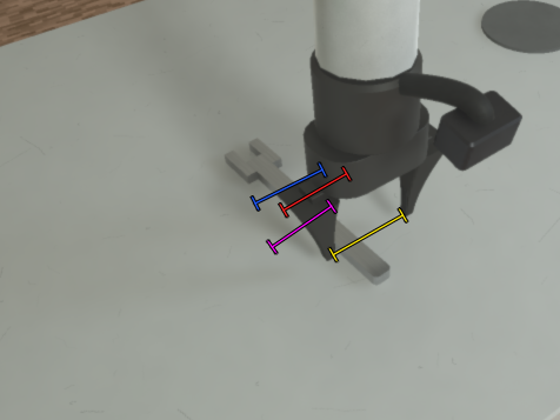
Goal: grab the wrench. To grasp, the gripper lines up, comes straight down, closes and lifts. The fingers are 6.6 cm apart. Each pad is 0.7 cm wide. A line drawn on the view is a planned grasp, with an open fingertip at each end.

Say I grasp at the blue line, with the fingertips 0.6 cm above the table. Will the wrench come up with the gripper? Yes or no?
Yes
